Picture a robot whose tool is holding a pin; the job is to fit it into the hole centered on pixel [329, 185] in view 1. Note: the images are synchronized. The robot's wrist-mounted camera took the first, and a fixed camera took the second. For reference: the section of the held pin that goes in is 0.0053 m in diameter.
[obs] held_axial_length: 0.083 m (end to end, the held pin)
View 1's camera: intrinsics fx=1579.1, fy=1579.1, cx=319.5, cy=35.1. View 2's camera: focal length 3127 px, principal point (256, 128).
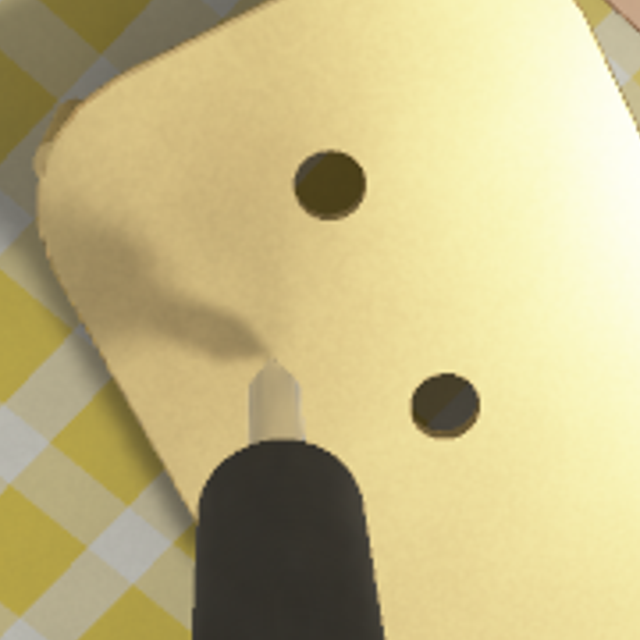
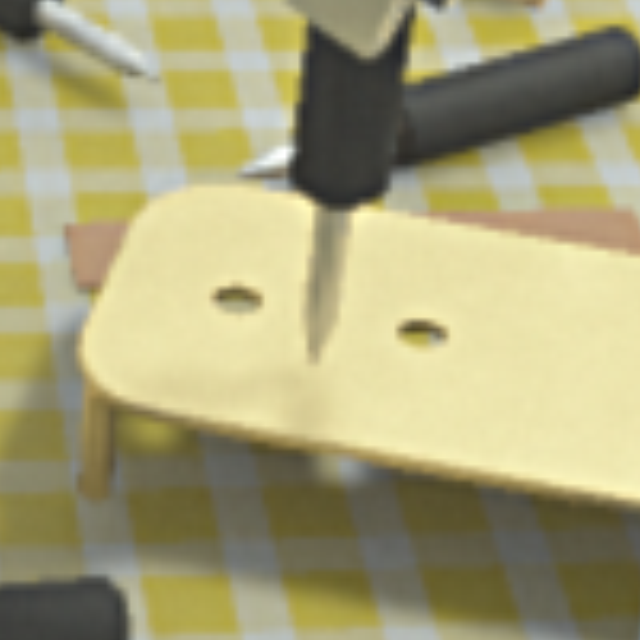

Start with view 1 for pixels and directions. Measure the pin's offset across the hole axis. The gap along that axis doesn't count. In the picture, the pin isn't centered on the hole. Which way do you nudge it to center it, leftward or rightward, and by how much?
Rightward, 8 mm
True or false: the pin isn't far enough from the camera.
False
